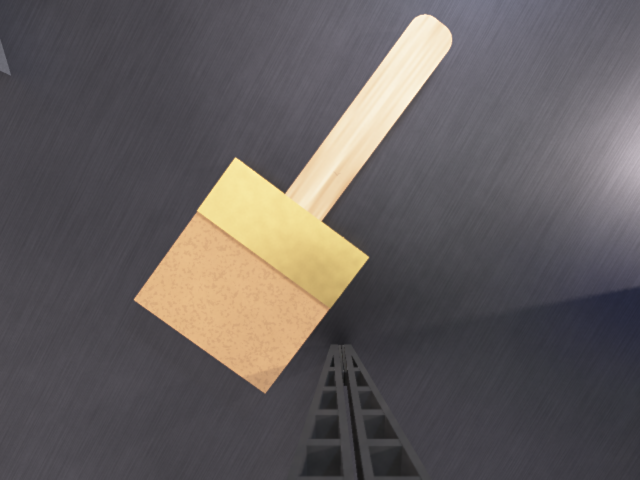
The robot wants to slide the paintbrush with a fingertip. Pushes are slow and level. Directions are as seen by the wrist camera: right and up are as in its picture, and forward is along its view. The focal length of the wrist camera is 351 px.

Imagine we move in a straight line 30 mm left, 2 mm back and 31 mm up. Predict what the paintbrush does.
It slides, and turns clockwise by about 15° (seen from above).
